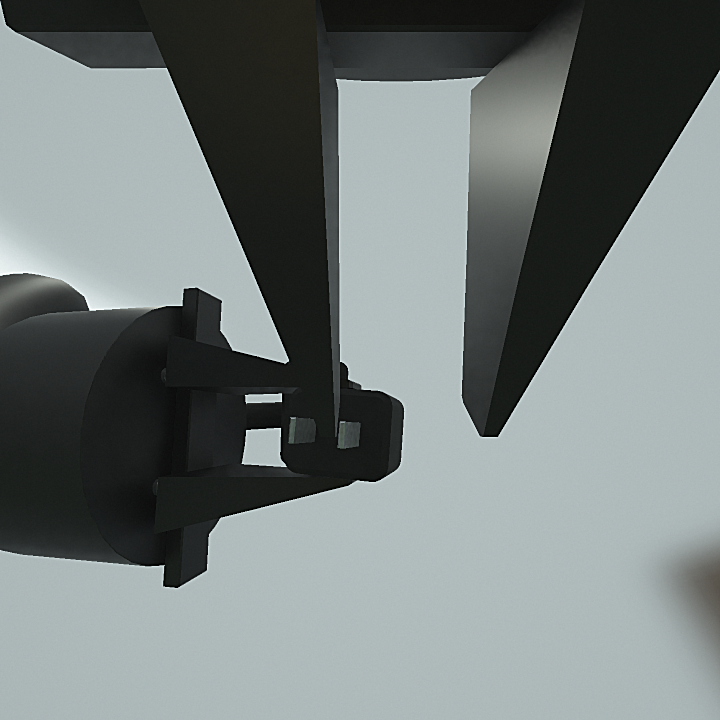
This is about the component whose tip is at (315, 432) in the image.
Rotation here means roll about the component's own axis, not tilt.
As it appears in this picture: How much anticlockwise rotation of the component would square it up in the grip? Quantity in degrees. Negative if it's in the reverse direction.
4.2
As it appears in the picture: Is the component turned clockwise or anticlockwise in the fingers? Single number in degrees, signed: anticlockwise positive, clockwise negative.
-4.2
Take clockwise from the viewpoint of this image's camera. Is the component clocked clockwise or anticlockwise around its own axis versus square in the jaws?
Clockwise
